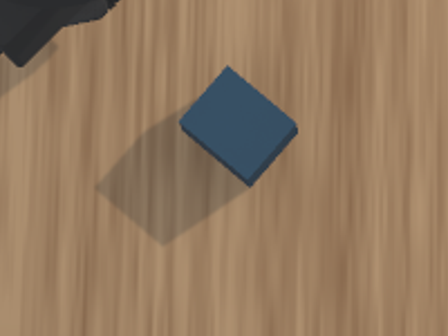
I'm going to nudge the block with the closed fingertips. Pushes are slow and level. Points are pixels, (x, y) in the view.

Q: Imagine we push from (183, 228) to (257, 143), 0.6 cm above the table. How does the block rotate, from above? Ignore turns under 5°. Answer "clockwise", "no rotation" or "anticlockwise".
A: anticlockwise
